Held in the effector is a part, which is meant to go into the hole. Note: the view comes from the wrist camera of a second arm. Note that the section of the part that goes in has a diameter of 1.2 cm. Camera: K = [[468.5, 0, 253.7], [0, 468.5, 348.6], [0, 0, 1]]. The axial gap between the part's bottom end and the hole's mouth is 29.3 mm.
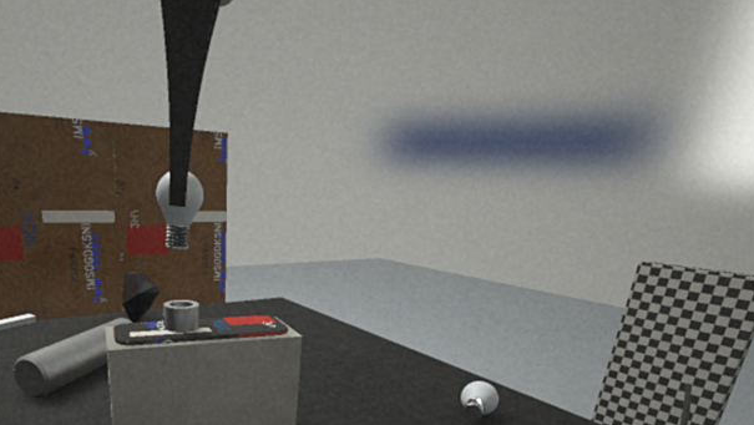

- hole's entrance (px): [181, 304]
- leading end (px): [176, 247]
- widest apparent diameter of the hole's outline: 24 px
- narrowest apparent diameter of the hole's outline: 6 px
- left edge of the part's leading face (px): [165, 246]
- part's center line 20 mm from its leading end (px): [179, 207]
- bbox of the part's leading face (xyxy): [165, 245, 188, 249]
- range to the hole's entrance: 25.3 cm
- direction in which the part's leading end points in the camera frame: [-0.11, 0.94, 0.31]
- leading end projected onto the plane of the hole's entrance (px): [178, 302]

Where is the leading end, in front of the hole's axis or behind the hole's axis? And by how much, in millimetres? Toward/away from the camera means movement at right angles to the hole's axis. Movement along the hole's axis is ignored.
Hard to tell from this view: somewhere between 2.0 mm in front and 10.0 mm behind. I'd look again from closer, or from another side.

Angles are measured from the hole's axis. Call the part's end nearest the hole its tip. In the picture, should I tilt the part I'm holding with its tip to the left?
No

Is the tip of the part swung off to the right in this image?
No.

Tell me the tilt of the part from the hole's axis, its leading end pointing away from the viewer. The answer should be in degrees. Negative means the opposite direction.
0
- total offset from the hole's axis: 3.7 mm
